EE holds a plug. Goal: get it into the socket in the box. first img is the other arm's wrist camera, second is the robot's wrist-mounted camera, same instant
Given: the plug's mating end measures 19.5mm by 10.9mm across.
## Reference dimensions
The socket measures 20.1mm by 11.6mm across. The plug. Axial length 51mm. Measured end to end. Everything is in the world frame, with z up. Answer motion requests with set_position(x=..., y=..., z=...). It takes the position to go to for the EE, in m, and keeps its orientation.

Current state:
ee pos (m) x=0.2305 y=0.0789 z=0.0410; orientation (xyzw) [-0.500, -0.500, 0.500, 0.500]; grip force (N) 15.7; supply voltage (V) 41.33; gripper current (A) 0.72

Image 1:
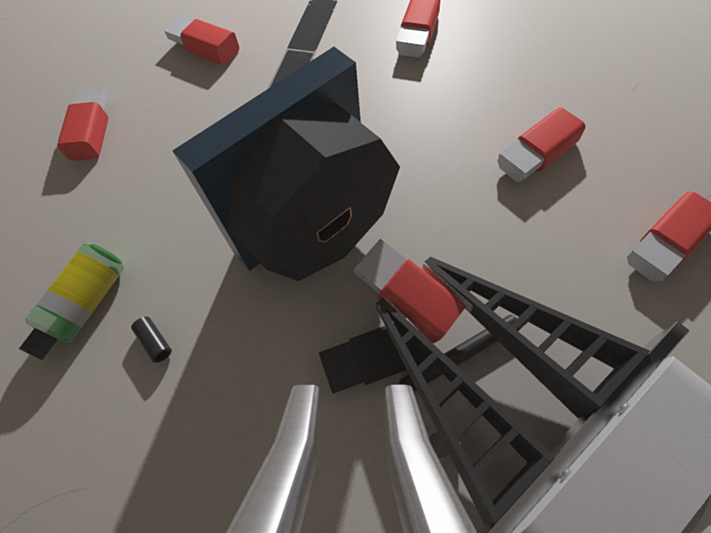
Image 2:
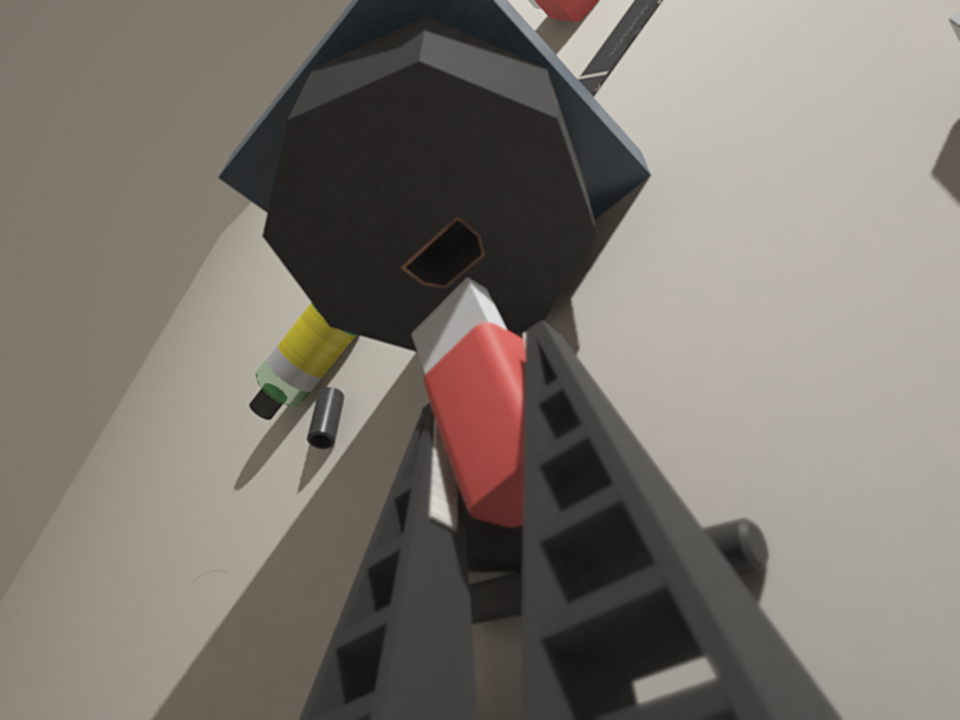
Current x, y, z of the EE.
x=0.2305 y=0.0789 z=0.0410
